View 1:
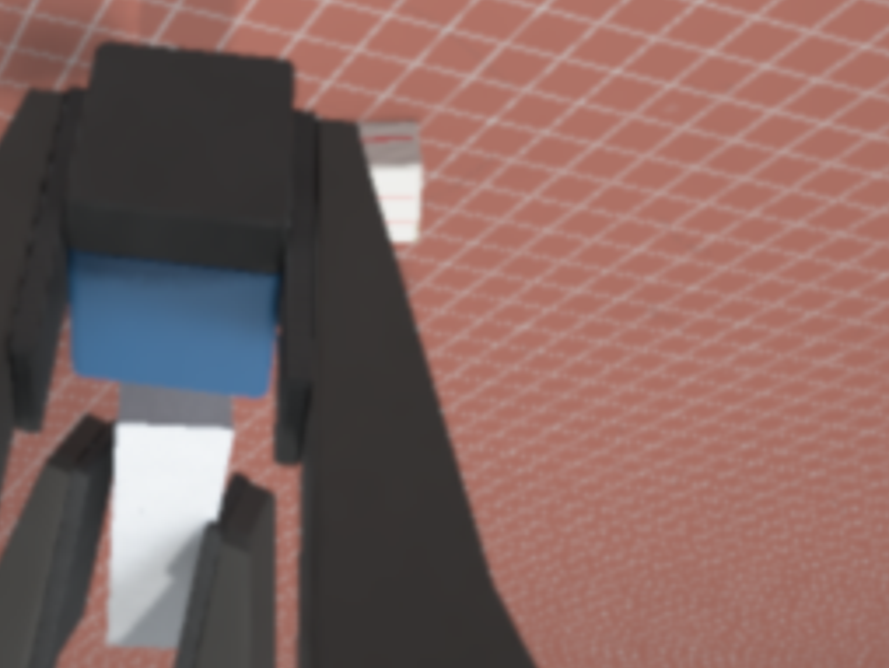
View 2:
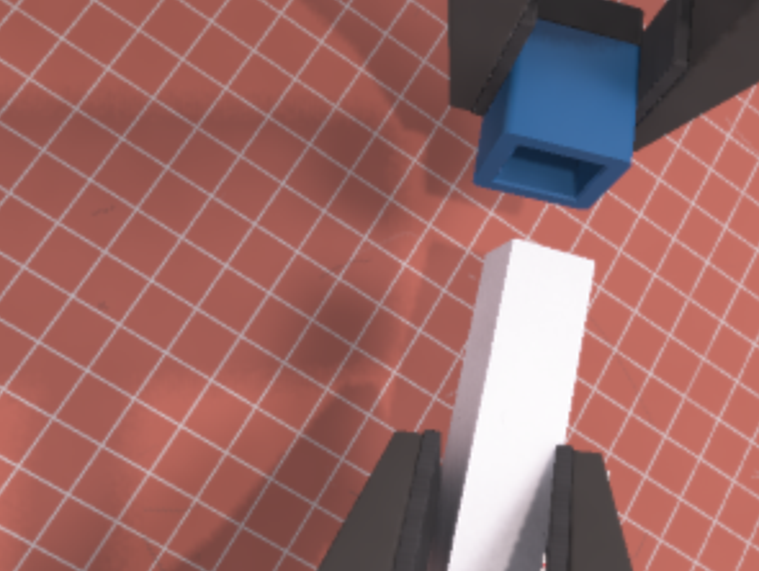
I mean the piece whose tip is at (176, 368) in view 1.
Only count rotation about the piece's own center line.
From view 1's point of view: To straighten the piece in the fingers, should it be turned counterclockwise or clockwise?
clockwise
